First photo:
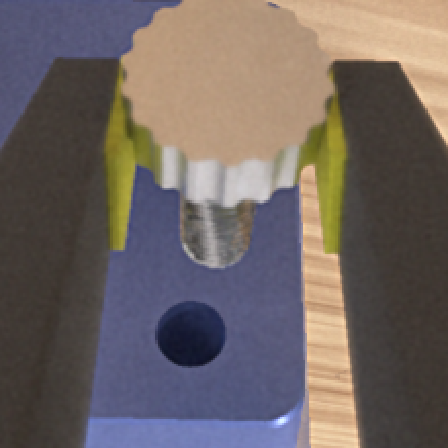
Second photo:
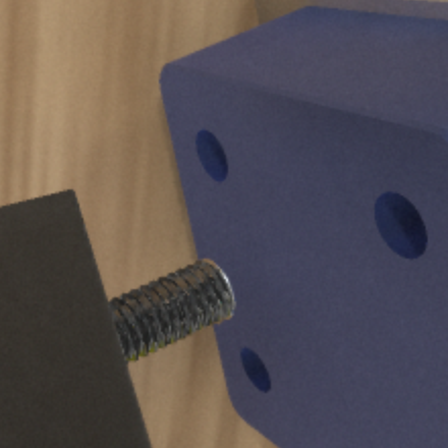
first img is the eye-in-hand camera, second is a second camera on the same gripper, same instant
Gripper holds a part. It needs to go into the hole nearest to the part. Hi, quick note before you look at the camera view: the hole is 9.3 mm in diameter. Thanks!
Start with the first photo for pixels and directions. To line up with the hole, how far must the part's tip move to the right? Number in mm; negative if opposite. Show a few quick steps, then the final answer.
Leading end at (215, 236), hole at (190, 333)
Gap along the axis ≈ 26.8 mm
Pushed straight in, it lands at (216, 332)
Its miss has a component of 25.2 px to the right
Scale that way ≈ 7.61 px/mm
Offset = 25.2 / 7.61 = 3.3 mm
=> -3.3

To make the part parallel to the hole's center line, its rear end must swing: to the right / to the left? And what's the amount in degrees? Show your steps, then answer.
Leading end at (215, 236)
30 mm back along its center line: (226, 82)
If it were straight, that would be at (215, 81)
The difference has a component of 11.5 px to the right
At about 11.06 px/mm, that's 11.5 / 11.06 = 1.0 mm
Its rear end leans asin(1.0 / 30) = 2° that way, so its leading end points to the left
=> 2 degrees left

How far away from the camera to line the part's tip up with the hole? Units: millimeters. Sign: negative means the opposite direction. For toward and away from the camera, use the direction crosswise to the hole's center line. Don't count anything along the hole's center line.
-0.1

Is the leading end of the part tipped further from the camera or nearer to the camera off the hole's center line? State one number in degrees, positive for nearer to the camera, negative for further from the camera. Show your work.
Leading end at (215, 236)
30 mm back along its center line: (226, 82)
If it were straight, that would be at (215, 81)
The difference has a component of 1.5 px nearer to the camera
At about 8.99 px/mm, that's 1.5 / 8.99 = 0.2 mm
Its rear end leans asin(0.2 / 30) = 0° that way
=> 0

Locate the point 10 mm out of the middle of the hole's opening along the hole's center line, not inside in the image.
(189, 301)

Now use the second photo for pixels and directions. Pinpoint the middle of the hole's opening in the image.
(399, 225)

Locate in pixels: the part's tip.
(217, 288)

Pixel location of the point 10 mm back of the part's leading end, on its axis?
(145, 320)

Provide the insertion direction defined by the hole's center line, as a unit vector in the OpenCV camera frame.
[0.88, -0.40, 0.23]

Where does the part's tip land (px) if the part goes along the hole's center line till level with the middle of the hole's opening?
(396, 202)
